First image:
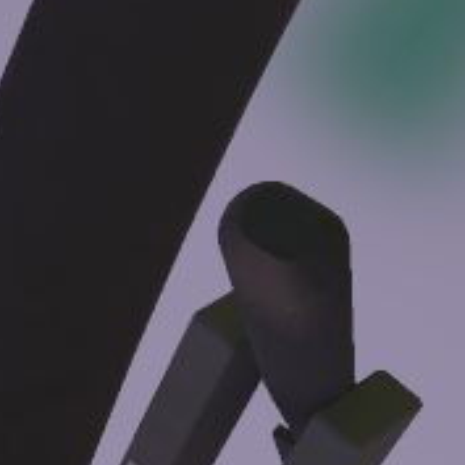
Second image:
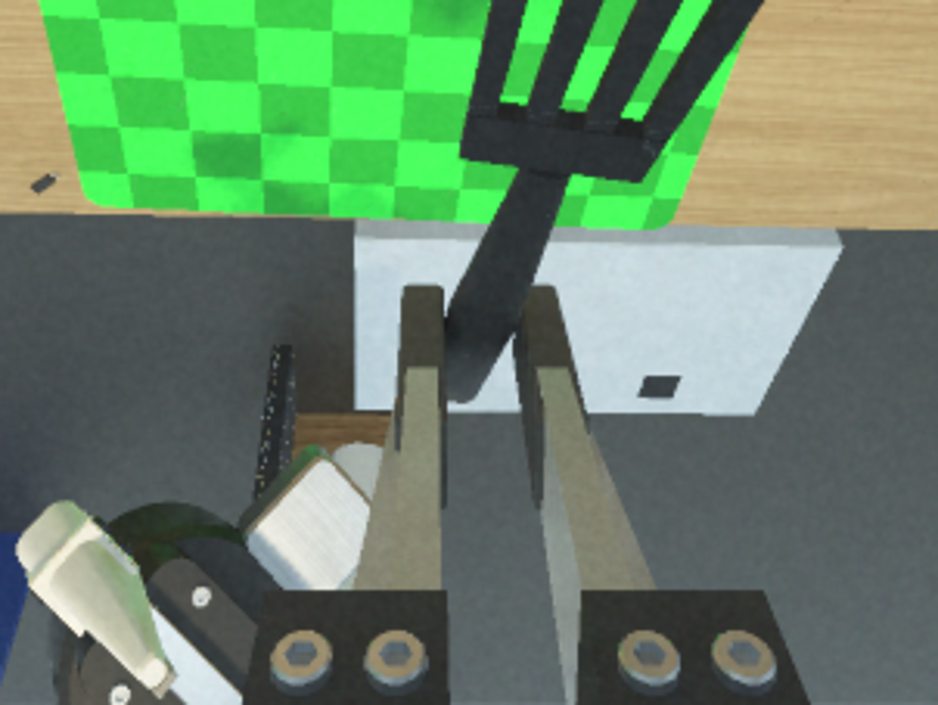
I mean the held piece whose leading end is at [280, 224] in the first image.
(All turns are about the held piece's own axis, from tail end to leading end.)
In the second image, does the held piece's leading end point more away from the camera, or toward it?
away

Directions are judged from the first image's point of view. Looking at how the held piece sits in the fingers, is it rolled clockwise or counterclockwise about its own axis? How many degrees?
counterclockwise, 7°

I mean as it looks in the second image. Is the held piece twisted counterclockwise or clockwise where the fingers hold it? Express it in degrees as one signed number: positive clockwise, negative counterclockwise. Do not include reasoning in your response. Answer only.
7
